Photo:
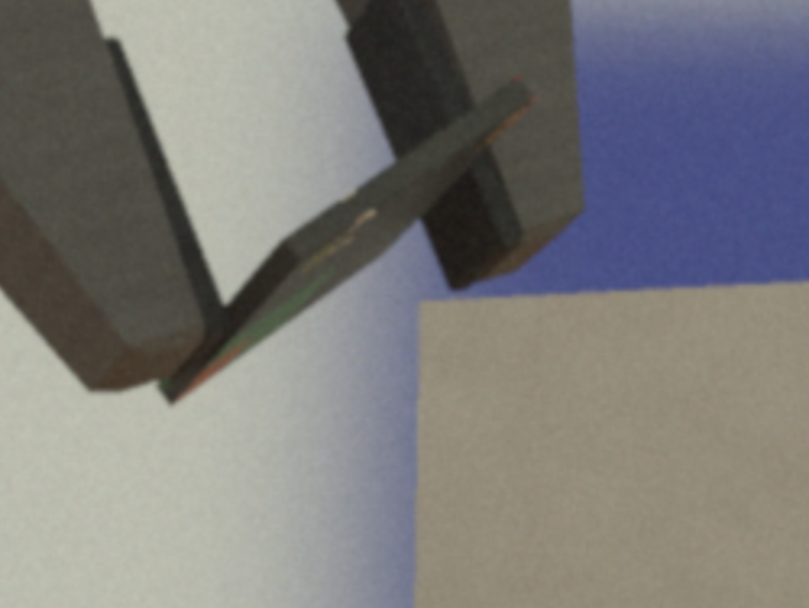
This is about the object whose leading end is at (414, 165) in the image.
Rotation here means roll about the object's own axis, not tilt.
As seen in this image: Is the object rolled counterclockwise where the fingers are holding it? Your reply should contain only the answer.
Yes
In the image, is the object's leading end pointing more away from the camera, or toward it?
Toward
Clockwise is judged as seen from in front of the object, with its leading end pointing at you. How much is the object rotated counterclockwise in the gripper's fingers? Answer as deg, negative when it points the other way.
+17
